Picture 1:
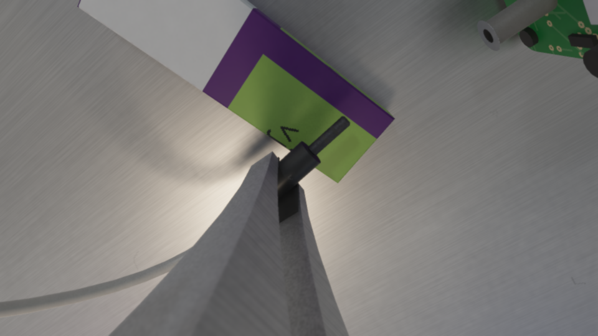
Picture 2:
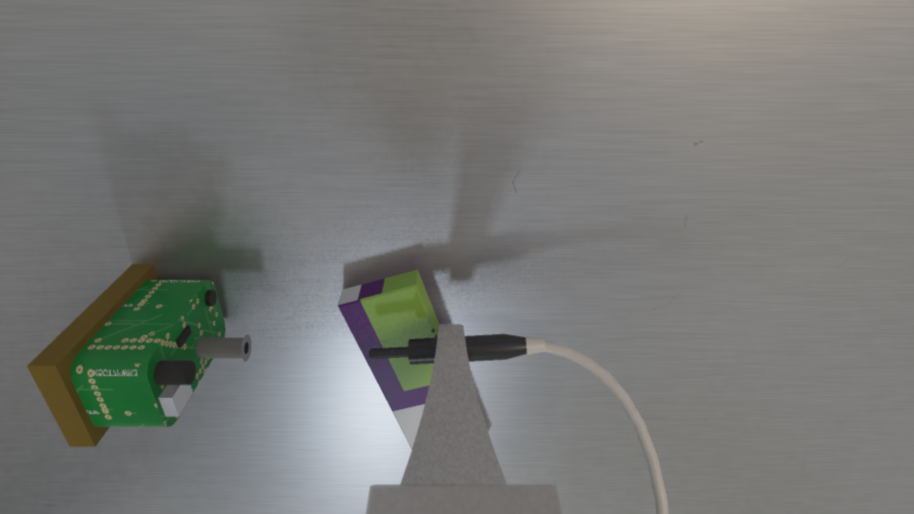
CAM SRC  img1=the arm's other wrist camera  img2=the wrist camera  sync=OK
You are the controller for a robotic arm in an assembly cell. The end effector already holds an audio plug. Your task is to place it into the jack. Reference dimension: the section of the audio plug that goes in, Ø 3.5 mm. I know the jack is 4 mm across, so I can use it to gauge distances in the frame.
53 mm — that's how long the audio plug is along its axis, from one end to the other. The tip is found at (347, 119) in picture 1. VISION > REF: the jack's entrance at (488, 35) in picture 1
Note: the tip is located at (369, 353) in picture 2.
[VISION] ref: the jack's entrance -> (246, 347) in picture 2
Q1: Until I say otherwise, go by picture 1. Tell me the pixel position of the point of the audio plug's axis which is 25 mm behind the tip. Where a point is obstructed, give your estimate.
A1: (284, 175)
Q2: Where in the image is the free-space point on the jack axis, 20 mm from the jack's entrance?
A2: (418, 82)
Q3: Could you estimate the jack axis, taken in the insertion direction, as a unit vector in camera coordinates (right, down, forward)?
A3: [0.81, -0.53, -0.25]
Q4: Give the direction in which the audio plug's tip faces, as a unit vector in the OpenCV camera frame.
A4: [0.73, -0.65, -0.23]
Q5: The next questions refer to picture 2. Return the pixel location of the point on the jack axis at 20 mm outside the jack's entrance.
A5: (306, 348)
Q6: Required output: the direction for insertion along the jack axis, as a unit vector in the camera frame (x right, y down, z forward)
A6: [-1.00, -0.01, -0.02]
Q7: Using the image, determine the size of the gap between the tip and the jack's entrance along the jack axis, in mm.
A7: 41 mm
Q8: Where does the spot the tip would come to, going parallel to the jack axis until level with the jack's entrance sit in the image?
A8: (247, 353)
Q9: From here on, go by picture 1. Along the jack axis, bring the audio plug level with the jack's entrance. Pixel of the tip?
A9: (484, 27)
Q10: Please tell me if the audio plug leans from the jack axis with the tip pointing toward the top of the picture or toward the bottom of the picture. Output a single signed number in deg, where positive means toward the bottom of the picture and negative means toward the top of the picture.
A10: -8.3
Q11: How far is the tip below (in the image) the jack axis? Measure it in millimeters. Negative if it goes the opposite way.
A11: -2
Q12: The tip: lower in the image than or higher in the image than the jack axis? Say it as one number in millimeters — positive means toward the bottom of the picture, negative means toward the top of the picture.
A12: -2
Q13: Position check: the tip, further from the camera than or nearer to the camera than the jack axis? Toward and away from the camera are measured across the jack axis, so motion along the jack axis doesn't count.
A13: nearer
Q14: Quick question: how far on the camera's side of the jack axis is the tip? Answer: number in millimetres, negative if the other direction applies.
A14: 1
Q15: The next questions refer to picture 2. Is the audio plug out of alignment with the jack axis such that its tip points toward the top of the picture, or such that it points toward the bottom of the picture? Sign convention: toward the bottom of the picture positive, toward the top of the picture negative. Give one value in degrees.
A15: 3.3
